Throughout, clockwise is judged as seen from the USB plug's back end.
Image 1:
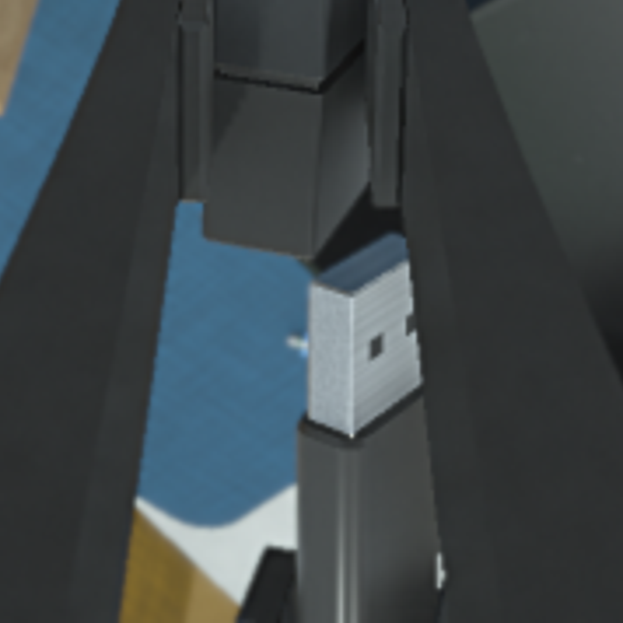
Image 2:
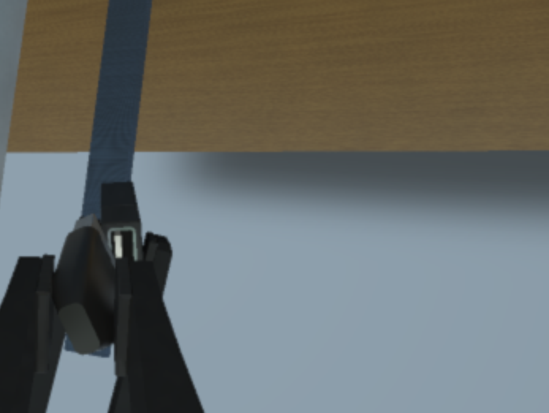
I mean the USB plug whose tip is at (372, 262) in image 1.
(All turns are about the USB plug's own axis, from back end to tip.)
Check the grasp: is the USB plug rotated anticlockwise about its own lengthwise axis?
yes
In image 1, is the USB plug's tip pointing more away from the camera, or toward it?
toward
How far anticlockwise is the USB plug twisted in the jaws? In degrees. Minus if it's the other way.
26
